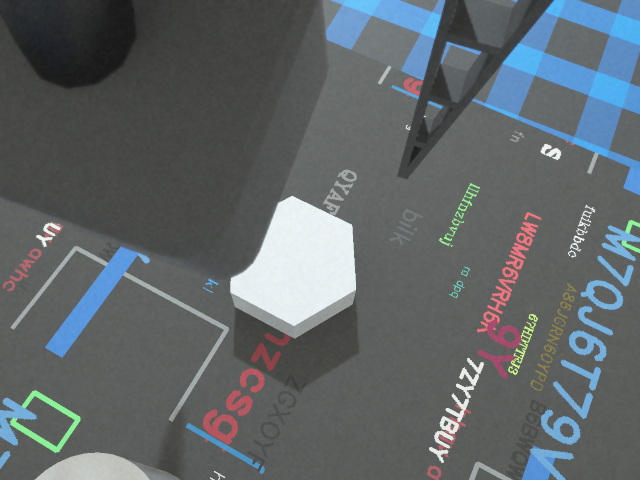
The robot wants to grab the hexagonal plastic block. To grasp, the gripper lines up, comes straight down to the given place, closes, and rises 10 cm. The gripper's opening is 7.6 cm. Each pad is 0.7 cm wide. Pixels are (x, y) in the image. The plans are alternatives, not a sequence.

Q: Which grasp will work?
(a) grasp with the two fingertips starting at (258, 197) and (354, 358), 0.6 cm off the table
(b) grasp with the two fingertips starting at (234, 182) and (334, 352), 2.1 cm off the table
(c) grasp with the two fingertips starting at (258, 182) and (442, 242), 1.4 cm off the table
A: (a)

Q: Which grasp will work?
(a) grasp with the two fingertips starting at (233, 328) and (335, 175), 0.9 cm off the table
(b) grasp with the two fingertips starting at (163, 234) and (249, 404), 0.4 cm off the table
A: (a)
